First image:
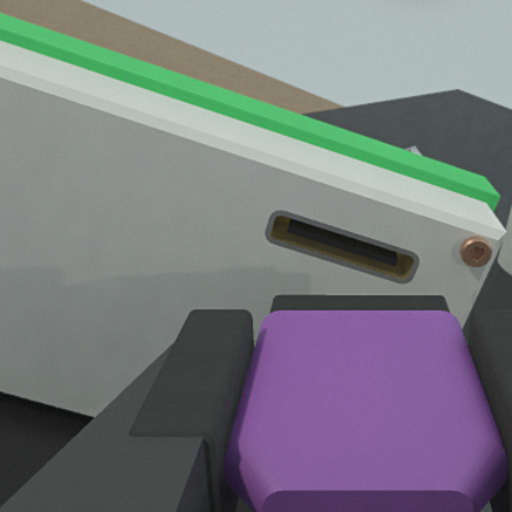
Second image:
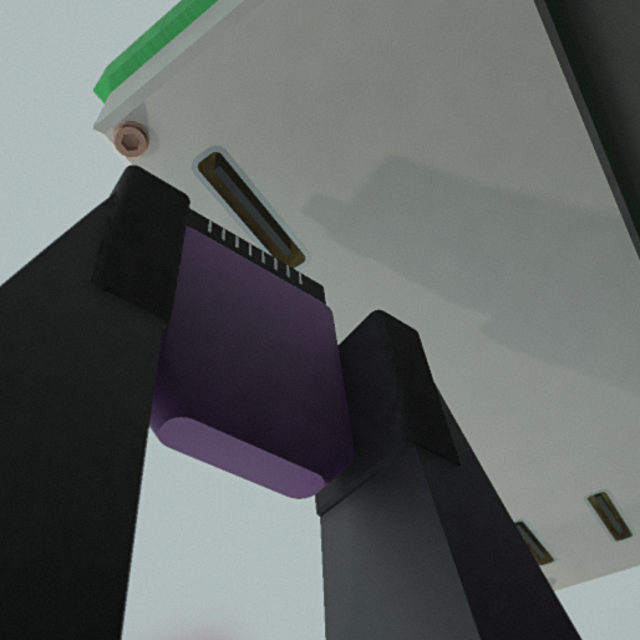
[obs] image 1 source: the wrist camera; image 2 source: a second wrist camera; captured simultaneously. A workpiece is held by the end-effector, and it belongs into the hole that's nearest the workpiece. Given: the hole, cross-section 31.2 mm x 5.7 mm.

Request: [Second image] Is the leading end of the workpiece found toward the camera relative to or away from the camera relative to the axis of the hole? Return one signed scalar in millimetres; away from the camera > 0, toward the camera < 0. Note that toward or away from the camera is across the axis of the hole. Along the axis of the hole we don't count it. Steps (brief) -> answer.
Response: The second image: leading end at [247, 256], hole at [254, 215]
The first image: leading end at [359, 307], hole at [342, 247]
Let g be the gap along the axis, d the offset away from the second image's camera, and s the offset to the right in the second image
s ≈ -1.2 mm
In the second image it looks 7.1 mm out along the axis: 0.49 g + 0.87 d + 0.01 s = 7.1
In the first image it looks 10.6 mm out along the axis: 0.4 g - 0.76 d + 0.52 s = 10.6
Solving: g = 21.1 mm, d = -3.7 mm
=> -3.7
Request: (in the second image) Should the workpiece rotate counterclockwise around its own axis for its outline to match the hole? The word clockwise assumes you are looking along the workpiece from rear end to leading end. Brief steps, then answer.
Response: Across its leading end, its midline runs from [170, 212] to [317, 296]
Matched to the hole, that would run from [190, 192] to [297, 312]
So it's rolled about 19° counterclockwise
=> no
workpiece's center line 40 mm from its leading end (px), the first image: [366, 481]
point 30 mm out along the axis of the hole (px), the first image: [341, 320]
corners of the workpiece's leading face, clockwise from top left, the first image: [272, 294], [446, 294], [444, 320], [273, 320]
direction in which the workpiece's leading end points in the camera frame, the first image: [0.00, -0.30, 0.95]
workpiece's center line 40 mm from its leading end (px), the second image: [244, 433]
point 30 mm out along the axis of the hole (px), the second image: [254, 304]
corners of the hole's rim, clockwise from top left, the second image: [194, 165], [217, 148], [308, 259], [286, 272]
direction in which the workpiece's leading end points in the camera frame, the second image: [0.00, -0.65, 0.76]
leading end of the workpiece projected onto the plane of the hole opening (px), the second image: [248, 198]
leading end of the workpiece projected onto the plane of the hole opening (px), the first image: [357, 258]
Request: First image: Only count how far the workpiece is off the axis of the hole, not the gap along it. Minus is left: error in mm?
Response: 3.0 mm
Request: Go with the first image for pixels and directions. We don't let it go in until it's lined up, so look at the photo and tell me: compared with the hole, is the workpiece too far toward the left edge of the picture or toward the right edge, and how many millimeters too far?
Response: Toward the right edge, 3.0 mm
